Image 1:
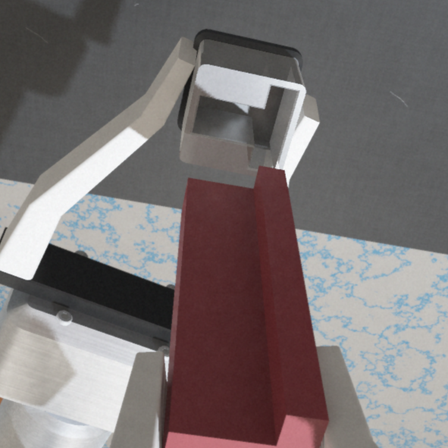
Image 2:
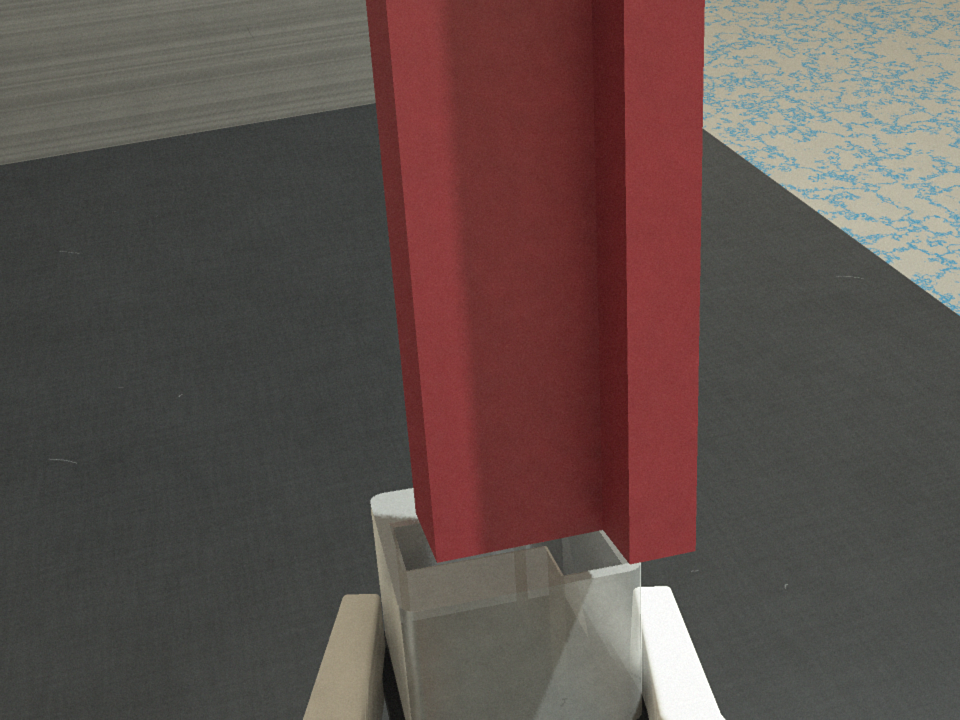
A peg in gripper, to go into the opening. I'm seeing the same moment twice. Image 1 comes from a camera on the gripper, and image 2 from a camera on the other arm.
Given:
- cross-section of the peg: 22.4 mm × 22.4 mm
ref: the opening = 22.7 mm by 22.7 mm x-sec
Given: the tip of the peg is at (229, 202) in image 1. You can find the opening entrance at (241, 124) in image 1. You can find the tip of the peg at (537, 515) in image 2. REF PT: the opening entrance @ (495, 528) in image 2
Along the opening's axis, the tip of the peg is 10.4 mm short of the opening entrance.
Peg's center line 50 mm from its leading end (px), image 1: (233, 335)
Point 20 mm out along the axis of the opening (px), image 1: (243, 160)
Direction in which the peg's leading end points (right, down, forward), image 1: [-0.01, -0.47, 0.88]
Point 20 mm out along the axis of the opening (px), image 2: (485, 368)
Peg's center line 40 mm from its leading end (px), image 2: (517, 92)
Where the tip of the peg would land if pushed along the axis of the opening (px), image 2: (542, 605)
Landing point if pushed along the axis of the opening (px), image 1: (229, 182)
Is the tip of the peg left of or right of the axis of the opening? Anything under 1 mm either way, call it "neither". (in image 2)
Right
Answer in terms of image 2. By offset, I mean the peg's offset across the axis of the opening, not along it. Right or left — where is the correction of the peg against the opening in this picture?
Left
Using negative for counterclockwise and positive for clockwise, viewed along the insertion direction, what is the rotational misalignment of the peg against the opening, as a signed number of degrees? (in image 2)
-2°
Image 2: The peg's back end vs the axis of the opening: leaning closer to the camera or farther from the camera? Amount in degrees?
0°
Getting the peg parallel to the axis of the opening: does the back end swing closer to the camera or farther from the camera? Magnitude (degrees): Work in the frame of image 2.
0°
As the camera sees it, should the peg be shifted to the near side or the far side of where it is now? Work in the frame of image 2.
the far side
